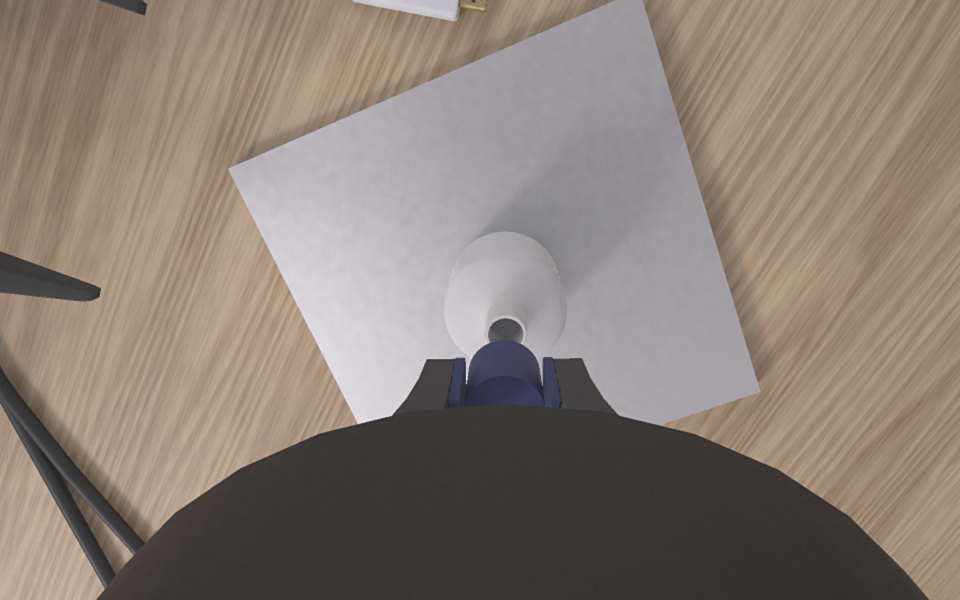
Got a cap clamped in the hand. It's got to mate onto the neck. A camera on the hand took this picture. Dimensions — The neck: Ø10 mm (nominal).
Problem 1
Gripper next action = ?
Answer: It's lined up and straight, so push it straight on.
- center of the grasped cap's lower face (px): [504, 372]
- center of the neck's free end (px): [505, 334]
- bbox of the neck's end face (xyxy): [484, 314, 527, 355]
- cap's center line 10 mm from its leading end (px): [504, 395]
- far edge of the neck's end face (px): [505, 355]
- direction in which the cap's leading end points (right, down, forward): [0.03, -0.30, 0.95]
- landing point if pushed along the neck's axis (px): [503, 334]
